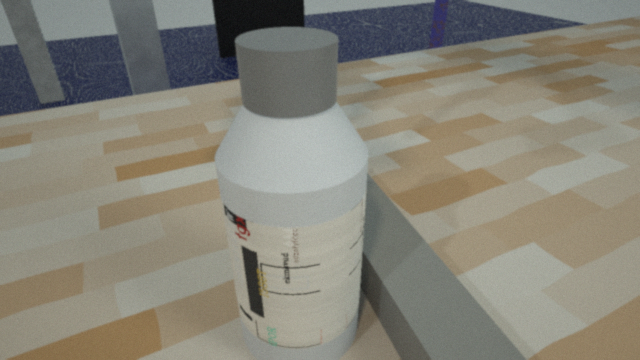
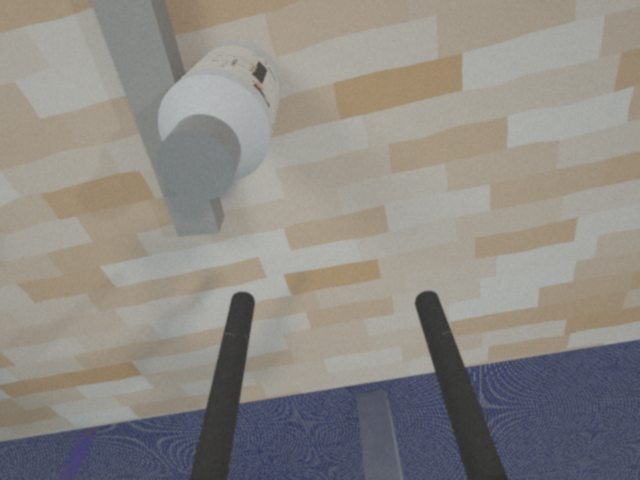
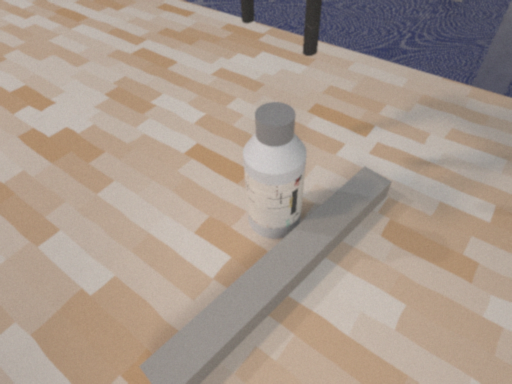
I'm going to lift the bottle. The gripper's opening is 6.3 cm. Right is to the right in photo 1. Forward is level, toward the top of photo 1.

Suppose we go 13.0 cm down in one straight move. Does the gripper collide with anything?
No.
